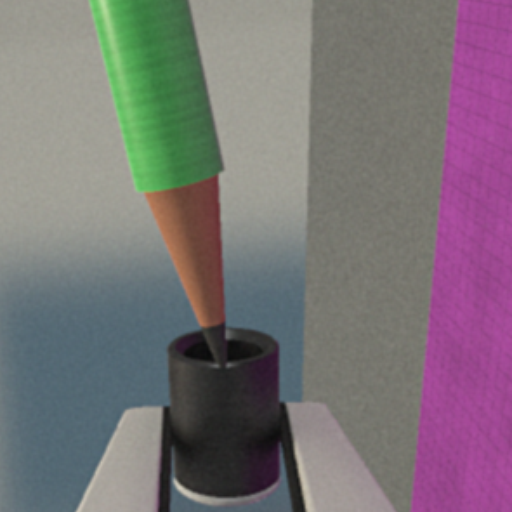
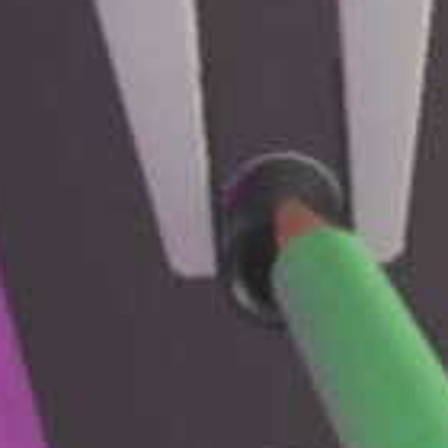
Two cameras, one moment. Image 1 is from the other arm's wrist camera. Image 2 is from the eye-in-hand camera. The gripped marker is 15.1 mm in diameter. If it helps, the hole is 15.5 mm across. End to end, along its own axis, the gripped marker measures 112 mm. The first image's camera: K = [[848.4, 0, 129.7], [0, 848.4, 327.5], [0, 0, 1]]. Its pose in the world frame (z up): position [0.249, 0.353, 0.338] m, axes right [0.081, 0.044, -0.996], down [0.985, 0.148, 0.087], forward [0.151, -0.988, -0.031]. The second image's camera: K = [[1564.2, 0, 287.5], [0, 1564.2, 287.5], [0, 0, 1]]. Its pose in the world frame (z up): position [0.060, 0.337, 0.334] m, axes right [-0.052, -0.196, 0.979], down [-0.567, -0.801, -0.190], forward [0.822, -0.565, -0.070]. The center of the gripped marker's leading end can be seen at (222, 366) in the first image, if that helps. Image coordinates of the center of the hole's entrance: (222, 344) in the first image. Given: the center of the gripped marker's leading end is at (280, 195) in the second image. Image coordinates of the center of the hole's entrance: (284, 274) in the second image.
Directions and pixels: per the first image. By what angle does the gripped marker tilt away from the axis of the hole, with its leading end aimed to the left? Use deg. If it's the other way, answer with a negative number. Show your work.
Leading end at (222, 366)
50 mm back along its center line: (158, 83)
If it were straight, that would be at (212, 74)
The difference has a component of 54.9 px to the left
At about 6.27 px/mm, that's 54.9 / 6.27 = 8.8 mm
Its back end leans asin(8.8 / 50) = 10° that way, so its leading end points to the right
Final answer: -10
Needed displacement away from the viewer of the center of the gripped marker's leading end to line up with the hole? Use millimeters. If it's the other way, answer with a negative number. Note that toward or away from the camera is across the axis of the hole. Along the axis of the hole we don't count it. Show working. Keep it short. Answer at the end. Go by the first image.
The first image: leading end at (222, 366), hole at (222, 344)
The second image: leading end at (280, 195), hole at (284, 274)
Let g be the gap along the axis, d the offset away from the first image's camera, and s the offset to the right in the first image
s ≈ -0.1 mm
In the first image it looks -3.8 mm out along the axis: 0.94 g + 0.34 d = -3.8
In the second image it looks -12.9 mm out along the axis: 0.42 g + 0.91 d + 0.03 s = -12.9
Solving: g = 1.3 mm, d = -14.8 mm
Final answer: 14.8
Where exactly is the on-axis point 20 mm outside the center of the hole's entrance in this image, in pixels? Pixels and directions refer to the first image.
(219, 244)
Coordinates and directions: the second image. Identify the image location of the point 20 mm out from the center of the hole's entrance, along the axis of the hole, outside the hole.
(286, 327)
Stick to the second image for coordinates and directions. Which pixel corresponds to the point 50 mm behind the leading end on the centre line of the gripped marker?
(347, 322)
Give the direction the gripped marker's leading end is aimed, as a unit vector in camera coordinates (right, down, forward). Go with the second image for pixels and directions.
[-0.19, -0.40, 0.90]
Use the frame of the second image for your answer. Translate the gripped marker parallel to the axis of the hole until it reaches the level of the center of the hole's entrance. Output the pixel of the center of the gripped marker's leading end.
(280, 192)
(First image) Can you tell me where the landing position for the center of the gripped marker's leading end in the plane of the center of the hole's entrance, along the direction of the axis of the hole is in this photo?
(223, 372)
